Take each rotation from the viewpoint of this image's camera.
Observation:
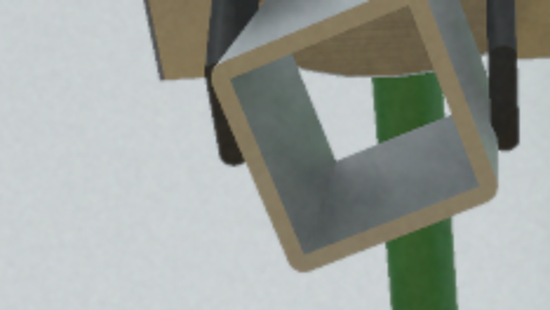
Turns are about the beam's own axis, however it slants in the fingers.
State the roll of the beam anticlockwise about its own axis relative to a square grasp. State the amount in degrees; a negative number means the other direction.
19

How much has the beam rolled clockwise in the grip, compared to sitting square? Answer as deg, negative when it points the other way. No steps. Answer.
-19
